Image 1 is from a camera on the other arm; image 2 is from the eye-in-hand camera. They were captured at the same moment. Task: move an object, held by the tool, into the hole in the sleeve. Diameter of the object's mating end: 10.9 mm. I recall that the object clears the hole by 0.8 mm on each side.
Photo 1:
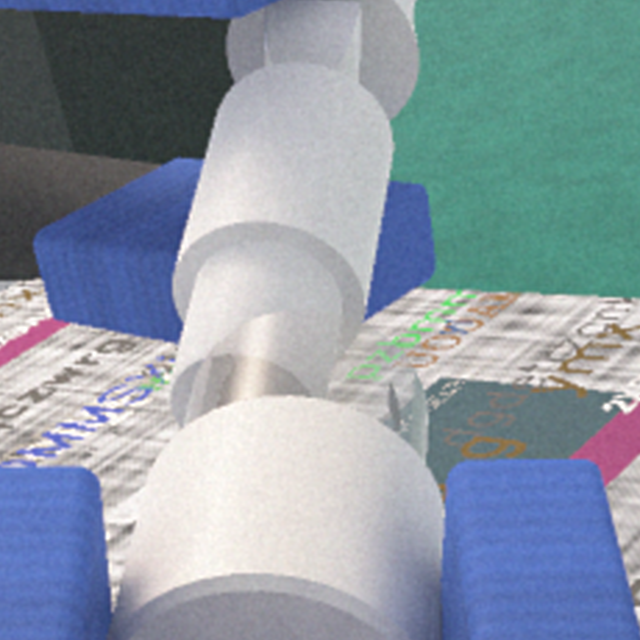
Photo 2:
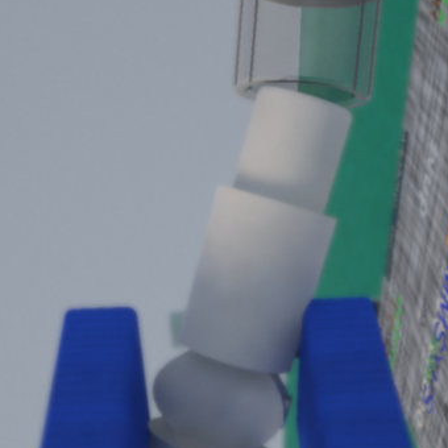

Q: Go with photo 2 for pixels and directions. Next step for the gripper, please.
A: Swing the object's tail end 11° to the right and 4° nearer to the camera, pivoting on its tip. Shift the object 0.0006 m to the left and 0.0047 m further from the camera. Then guide it straight in.
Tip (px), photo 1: (243,410)
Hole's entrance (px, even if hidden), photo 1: (309,411)
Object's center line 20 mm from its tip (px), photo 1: (285,222)
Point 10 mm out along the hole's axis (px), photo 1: (320,335)
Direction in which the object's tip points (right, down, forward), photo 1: [-0.15, 0.81, -0.57]
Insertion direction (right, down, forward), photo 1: [-0.09, 0.68, -0.73]
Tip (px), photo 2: (306,100)
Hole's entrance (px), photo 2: (301,96)
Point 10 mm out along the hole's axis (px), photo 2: (293,184)
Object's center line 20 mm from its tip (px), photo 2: (257,275)
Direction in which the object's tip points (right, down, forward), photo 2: [0.27, -0.93, -0.26]
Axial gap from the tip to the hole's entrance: 0.0014 m
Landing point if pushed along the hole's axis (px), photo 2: (307,87)
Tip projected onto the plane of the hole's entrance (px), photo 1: (241,421)
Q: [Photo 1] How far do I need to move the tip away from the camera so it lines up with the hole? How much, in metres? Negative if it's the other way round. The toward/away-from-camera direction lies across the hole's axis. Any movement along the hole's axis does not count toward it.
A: -0.0017
